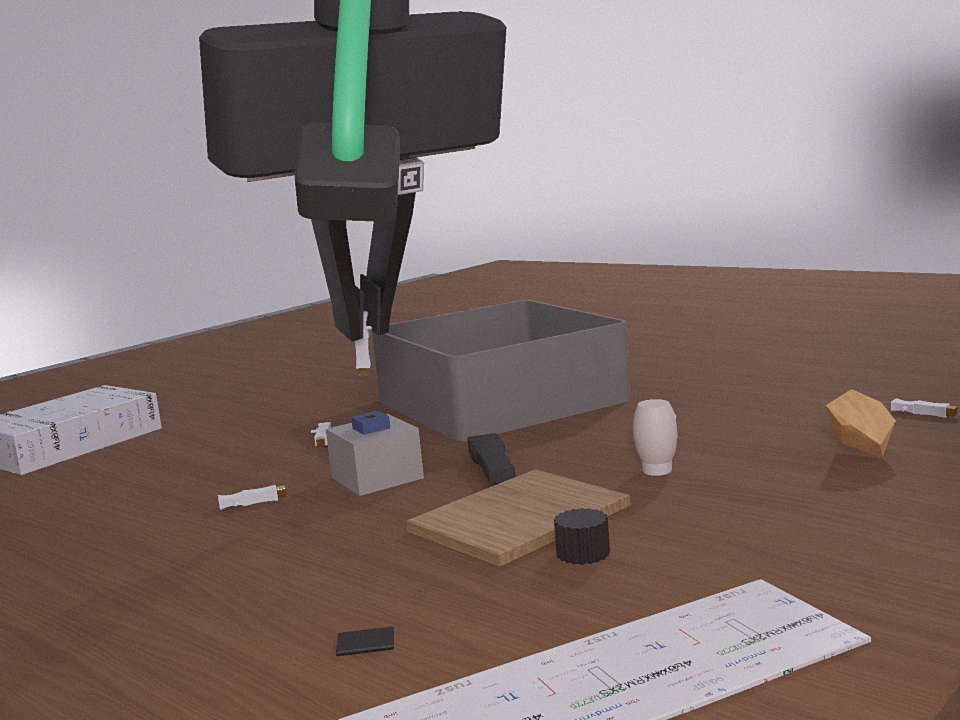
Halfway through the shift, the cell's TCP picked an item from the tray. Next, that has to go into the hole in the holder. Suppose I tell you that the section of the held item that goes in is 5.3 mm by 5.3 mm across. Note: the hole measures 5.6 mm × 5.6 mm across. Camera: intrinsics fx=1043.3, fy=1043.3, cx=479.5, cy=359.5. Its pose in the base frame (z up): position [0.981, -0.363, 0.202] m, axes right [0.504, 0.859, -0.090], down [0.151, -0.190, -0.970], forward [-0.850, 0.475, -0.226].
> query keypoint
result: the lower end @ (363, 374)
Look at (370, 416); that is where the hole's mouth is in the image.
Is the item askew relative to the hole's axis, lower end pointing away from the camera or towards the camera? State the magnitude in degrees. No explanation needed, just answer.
away, 7 degrees
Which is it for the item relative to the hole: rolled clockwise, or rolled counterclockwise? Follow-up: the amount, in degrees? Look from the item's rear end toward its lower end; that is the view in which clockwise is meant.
Hard to tell from this view: probably between 41 degrees clockwise and 11 degrees counterclockwise. I'd look again from closer, or from another side.
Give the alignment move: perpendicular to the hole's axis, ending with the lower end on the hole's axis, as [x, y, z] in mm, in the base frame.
[7.0, -2.2, 0.0]
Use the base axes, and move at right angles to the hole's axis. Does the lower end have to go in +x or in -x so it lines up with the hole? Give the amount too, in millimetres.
+x, 7.0 mm
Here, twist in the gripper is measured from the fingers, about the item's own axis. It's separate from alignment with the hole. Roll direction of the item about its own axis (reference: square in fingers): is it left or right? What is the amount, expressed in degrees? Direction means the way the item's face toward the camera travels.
Unclear from this view: somewhere between 66 degrees left and 14 degrees left. A closer look or another angle would help.
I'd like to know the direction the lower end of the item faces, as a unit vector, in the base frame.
[-0.12, 0.00, -0.99]
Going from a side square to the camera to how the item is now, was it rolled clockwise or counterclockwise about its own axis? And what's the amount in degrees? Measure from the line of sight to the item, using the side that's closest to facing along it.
Hard to tell from this view: probably between 39 degrees clockwise and 13 degrees counterclockwise. A closer look or another angle would help.
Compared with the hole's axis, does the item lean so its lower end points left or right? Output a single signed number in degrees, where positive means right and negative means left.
-3
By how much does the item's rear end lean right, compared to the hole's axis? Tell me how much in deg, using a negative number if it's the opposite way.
3
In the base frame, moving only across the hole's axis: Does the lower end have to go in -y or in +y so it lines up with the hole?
-y
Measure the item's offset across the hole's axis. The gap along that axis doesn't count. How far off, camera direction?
7.3 mm too far from the camera.
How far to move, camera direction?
7.3 mm toward the camera.
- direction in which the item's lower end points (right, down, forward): [0.02, 0.94, 0.33]
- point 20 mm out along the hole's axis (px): (366, 383)
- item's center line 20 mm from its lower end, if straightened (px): (360, 341)
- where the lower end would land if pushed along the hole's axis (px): (368, 413)
